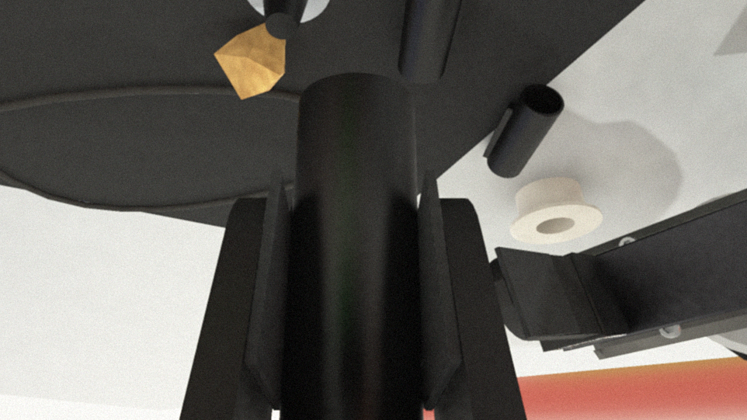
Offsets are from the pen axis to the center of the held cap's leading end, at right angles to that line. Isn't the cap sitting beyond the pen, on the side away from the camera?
Yes
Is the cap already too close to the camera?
No
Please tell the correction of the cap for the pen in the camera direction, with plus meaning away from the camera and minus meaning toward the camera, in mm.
-9.1 mm
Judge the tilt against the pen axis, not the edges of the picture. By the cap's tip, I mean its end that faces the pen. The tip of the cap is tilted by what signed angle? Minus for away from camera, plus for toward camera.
+12°
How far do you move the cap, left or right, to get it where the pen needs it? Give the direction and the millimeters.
11.0 mm left
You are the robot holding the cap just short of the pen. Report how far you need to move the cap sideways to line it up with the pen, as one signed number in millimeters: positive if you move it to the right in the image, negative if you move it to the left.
-11.0 mm
